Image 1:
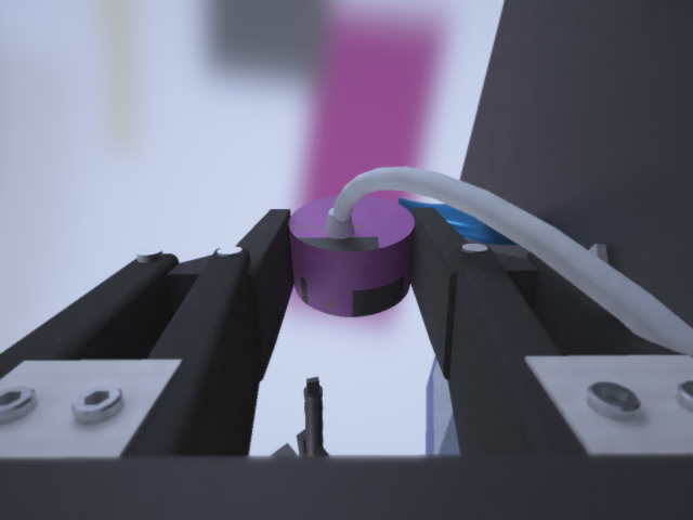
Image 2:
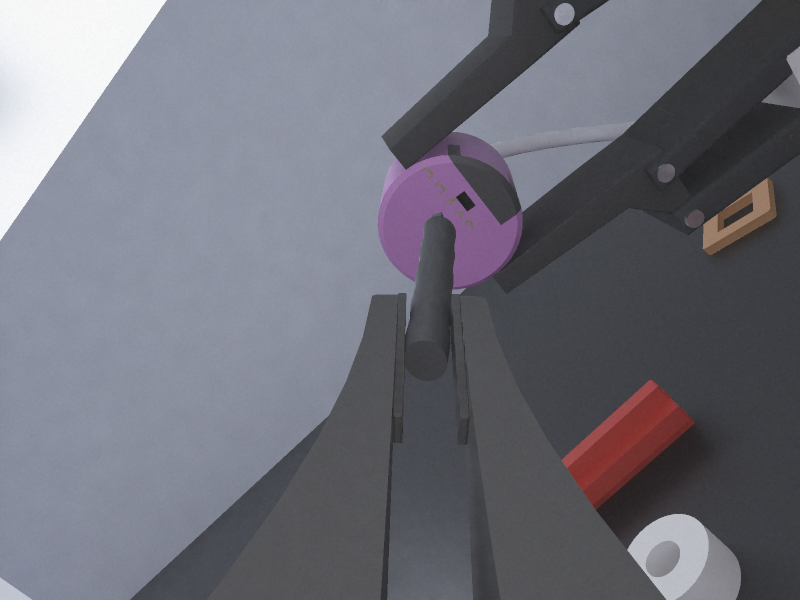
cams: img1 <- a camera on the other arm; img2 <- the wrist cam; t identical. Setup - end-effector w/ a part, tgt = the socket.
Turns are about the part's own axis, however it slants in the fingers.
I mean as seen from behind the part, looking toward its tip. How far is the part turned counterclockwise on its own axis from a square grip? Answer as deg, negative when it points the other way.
23
